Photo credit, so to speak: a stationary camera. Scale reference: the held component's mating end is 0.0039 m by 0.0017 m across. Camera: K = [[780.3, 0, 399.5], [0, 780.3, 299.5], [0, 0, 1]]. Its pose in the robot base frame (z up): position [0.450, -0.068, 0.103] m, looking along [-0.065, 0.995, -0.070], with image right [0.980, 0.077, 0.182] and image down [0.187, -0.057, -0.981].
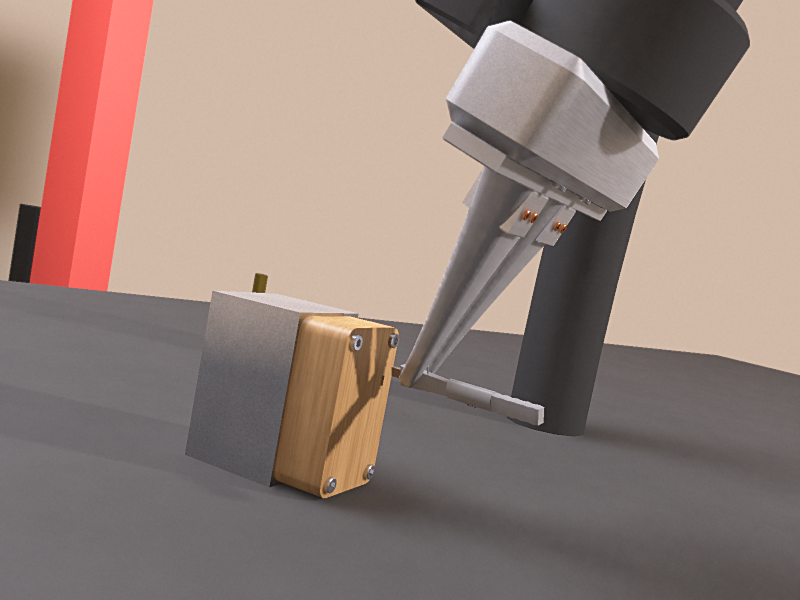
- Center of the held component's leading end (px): (392, 371)
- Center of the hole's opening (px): (382, 380)
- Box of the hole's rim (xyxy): [380, 375, 384, 386]
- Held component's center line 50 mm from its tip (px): (493, 401)
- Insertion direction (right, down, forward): [-0.86, -0.19, 0.46]
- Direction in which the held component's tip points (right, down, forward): [-0.74, -0.17, 0.65]
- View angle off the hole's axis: 63°
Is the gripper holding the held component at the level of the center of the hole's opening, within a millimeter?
No
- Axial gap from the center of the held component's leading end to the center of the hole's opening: 4.0 mm
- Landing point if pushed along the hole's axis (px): (384, 368)
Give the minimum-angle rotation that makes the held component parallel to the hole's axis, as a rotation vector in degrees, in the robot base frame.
[0, 1, 13]
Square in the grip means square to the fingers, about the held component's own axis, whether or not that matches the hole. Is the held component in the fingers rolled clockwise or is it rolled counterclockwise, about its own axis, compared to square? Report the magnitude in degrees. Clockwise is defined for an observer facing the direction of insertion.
Hard to tell from this view: somewhere between 25° clockwise and 25° counterclockwise. I'd look again from closer, or from another side.
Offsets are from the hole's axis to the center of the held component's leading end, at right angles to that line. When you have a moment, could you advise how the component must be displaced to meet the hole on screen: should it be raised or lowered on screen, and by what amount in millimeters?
Lowered, 5.0 mm
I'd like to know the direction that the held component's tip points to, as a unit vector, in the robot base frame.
[-0.80, 0.60, -0.02]
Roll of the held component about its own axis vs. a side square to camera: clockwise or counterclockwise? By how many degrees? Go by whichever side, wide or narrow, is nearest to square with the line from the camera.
Unclear from this view: somewhere between 15° counterclockwise and 64° counterclockwise. A closer look or another angle would help.
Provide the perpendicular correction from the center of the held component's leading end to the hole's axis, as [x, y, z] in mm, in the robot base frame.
[0.0, 0.0, -5.1]
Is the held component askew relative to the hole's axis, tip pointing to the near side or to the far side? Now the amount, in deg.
Far side, 13°
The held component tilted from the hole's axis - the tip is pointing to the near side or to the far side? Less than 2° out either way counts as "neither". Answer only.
Far side
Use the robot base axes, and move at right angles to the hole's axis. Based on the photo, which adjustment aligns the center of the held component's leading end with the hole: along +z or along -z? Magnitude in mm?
-z, 5.1 mm
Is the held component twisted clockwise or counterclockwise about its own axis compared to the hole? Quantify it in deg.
Unclear from this view: probably between 5° clockwise and 45° counterclockwise. A closer look or another angle would help.
